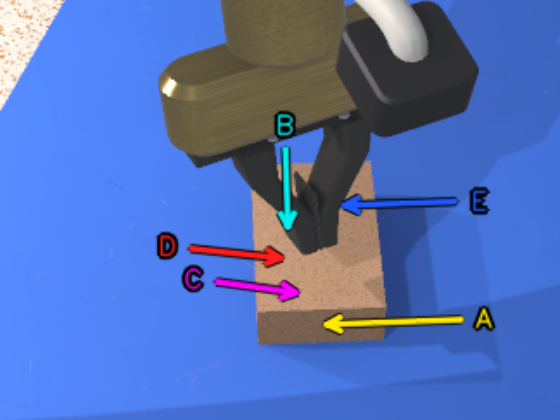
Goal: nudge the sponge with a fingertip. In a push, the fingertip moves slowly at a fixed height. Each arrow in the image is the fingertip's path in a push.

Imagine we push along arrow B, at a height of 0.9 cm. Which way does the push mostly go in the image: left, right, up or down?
down

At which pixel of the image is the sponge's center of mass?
(315, 250)

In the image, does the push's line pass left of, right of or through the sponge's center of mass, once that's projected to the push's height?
Left of it

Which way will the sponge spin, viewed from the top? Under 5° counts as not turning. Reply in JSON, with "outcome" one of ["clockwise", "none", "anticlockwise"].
{"outcome": "anticlockwise"}
